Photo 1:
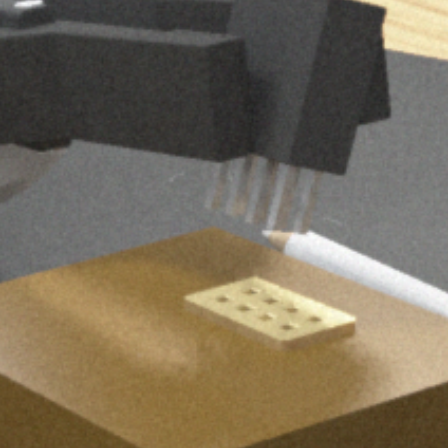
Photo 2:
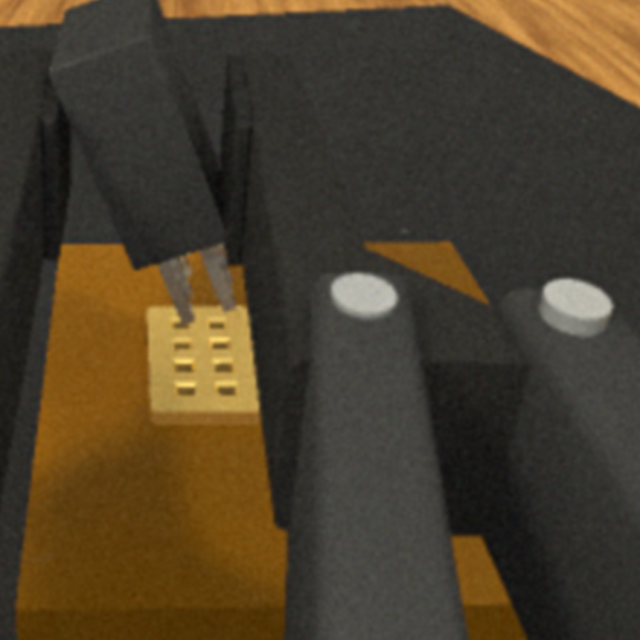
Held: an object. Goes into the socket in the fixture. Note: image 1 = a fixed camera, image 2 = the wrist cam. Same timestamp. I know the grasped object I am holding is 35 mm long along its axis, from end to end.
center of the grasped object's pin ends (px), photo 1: (255, 221)
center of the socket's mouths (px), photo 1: (268, 308)
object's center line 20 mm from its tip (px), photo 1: (287, 91)
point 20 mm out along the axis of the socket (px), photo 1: (266, 181)
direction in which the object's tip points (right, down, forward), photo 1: [-0.23, 0.97, 0.11]
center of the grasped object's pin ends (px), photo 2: (205, 279)
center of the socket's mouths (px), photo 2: (202, 354)
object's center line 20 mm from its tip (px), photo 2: (150, 140)
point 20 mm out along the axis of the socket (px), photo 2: (206, 217)
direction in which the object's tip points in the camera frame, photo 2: [0.34, 0.86, 0.38]
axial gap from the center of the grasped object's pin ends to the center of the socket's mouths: 13.0 mm
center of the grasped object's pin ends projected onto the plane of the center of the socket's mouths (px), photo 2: (203, 368)
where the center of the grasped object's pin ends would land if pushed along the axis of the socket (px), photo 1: (256, 302)
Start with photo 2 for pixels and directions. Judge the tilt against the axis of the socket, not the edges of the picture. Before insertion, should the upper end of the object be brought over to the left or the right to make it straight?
right
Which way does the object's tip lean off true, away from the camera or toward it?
Away
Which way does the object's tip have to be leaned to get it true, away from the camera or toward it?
Toward
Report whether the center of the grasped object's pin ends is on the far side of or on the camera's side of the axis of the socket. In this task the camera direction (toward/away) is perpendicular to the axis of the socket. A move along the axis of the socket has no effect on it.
camera's side
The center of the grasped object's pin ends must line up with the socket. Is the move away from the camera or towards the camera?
away
